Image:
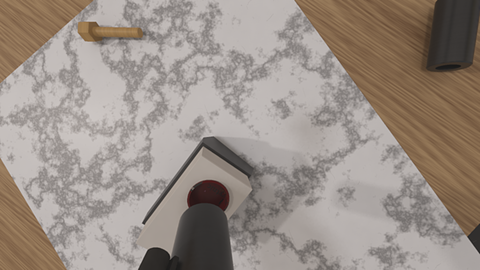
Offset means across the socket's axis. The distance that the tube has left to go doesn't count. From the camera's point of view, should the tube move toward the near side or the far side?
Toward the far side.
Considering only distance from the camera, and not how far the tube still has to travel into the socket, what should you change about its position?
Move it farther from the camera
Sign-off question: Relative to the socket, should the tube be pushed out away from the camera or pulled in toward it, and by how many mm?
Out away from the camera, 3.7 mm
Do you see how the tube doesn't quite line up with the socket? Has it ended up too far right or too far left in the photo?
It's ended up too far left.
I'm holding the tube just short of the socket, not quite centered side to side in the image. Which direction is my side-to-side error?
Leftward.
